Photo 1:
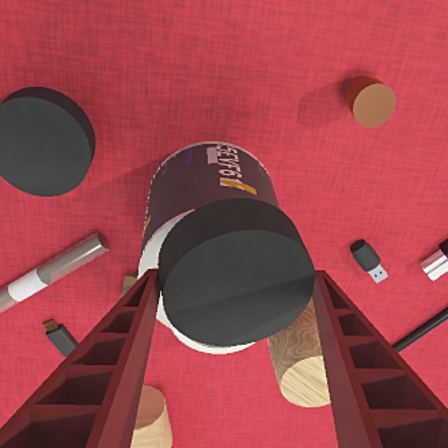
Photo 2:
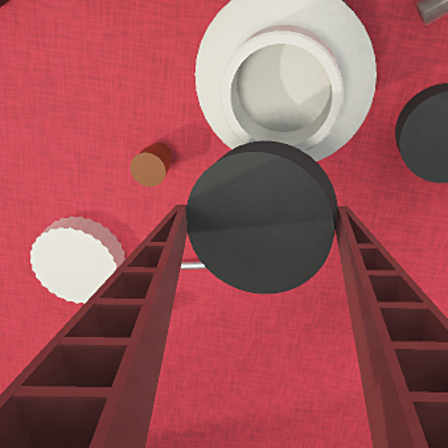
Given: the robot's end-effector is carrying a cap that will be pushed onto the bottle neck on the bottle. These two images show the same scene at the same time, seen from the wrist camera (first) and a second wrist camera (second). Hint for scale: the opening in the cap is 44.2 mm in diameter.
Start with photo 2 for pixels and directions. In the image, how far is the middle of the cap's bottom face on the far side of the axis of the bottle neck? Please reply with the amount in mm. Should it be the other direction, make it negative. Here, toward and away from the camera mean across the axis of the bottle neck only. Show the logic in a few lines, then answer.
Photo 2: leading end at [267, 209], bottle neck at [280, 97]
Photo 1: leading end at [230, 259], bottle neck at [221, 316]
Let g be the gap along the axis, d the offset away from photo 2's camera, and s the offset to the right in photo 2
s ≈ 2.8 mm
In photo 2 it looks 38.1 mm out along the axis: 0.24 g + 0.97 d - 0.03 s = 38.1
In photo 1 it looks -18.7 mm out along the axis: 0.63 g - 0.76 d - 0.16 s = -18.7
Solving: g = 14.3 mm, d = 35.8 mm
So: +35.8

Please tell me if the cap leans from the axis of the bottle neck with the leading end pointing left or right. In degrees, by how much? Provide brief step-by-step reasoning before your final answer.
Leading end at [267, 209]
10 mm back along its center line: [262, 219]
If it were straight, that would be at [265, 222]
The difference has a component of 4.1 px left
At about 2.99 px/mm, that's 4.1 / 2.99 = 1.4 mm
Its back end leans asin(1.4 / 10) = 8° that way, so its leading end points right
So: 8° right

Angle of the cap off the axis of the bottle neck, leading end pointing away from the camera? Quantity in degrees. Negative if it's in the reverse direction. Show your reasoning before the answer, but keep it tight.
Leading end at [267, 209]
10 mm back along its center line: [262, 219]
If it were straight, that would be at [265, 222]
The difference has a component of 2.4 px closer to the camera
At about 2.65 px/mm, that's 2.4 / 2.65 = 0.9 mm
Its back end leans asin(0.9 / 10) = 5° that way, so its leading end points farther from the camera
So: +5
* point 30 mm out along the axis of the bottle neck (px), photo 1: [225, 369]
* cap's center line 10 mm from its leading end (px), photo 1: [236, 279]
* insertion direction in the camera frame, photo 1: [-0.07, -0.60, 0.80]
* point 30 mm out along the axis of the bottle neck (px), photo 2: [275, 122]
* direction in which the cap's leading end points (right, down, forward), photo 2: [0.21, -0.37, 0.91]
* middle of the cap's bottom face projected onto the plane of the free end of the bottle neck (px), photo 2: [270, 193]
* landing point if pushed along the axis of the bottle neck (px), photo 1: [227, 238]

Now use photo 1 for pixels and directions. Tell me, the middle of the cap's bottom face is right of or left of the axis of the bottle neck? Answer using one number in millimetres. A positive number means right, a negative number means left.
+5.4

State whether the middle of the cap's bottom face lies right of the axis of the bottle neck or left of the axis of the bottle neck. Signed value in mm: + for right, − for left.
+5.4

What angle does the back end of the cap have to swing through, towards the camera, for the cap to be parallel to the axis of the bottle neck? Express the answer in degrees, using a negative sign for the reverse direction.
+7

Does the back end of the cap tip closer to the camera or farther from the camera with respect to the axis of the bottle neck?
farther
